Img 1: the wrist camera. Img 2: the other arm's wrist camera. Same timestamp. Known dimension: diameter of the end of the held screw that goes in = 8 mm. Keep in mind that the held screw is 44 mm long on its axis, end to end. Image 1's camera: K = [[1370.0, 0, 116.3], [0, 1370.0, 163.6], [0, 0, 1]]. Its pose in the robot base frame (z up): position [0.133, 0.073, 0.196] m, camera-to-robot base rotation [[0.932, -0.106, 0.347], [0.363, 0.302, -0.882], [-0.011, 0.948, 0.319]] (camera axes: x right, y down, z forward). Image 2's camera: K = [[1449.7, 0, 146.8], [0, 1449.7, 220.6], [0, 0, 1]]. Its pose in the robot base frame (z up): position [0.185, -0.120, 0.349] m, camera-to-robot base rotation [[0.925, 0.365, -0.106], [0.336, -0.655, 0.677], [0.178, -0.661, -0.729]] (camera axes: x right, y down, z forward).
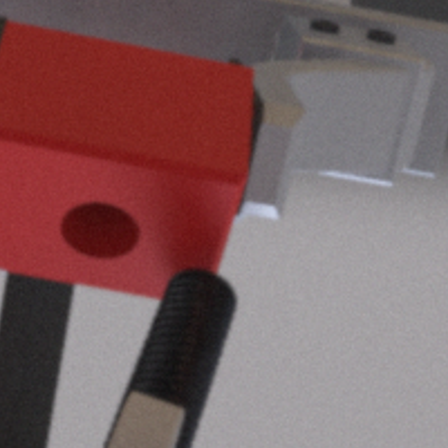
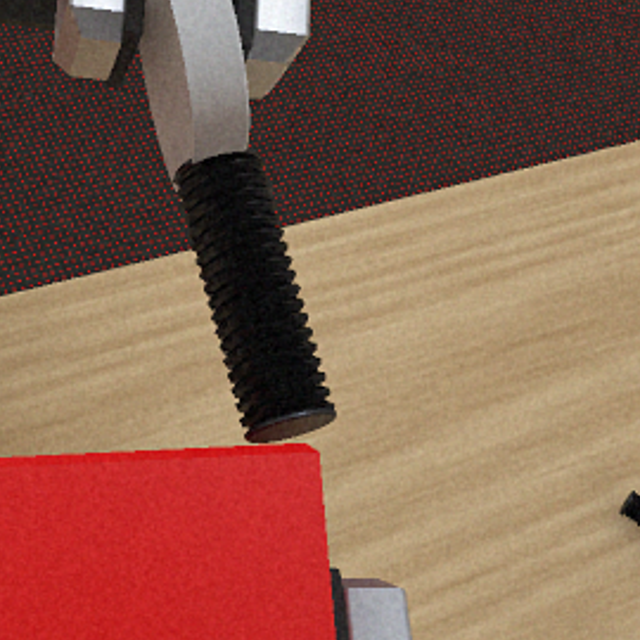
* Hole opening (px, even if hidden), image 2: (143, 466)
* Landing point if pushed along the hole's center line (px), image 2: (293, 450)
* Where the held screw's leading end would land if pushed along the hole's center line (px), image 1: (203, 282)
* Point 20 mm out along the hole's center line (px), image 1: (74, 382)
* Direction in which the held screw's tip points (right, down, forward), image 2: [0.24, 0.91, -0.34]

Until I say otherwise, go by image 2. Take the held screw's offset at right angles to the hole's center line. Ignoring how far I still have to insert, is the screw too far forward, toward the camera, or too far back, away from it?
It's too far forward.

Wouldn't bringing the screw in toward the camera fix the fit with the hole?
No
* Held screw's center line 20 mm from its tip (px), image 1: (152, 432)
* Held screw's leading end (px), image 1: (202, 294)
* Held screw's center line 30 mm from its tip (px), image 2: (198, 101)
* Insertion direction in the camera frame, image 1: [0.11, -0.67, 0.73]
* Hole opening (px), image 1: (100, 231)

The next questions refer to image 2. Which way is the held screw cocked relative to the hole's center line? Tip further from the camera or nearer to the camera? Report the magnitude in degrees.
Nearer, 2.3°

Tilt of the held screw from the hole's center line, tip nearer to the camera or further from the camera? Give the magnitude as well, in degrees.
Nearer, 2.3°

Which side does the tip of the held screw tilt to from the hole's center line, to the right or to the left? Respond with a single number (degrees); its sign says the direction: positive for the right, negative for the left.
11.0

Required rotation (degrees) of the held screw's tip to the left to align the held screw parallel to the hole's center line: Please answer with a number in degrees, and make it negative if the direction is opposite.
11.0
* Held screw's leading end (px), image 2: (291, 429)

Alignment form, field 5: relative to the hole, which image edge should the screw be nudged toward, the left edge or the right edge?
Left edge

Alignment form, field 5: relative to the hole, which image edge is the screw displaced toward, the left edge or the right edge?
Right edge
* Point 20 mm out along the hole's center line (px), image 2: (131, 236)
